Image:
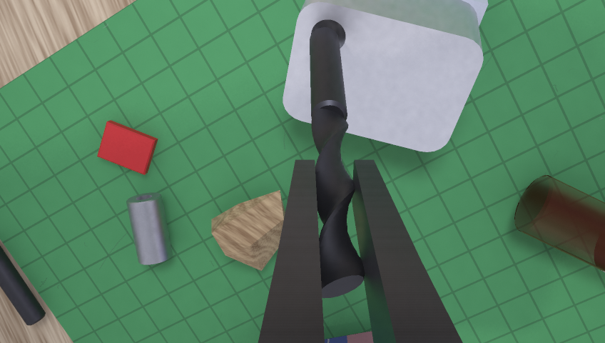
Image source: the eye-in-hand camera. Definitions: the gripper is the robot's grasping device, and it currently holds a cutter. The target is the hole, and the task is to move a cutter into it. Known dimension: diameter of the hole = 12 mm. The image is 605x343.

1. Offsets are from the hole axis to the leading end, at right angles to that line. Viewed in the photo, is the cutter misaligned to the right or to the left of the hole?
Left
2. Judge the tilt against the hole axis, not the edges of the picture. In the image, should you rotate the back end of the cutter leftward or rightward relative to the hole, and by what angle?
Leftward, 10°
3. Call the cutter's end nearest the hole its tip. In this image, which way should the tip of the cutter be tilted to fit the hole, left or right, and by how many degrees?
Right, 10 degrees
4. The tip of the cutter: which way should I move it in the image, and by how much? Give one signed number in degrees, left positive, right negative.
-10°
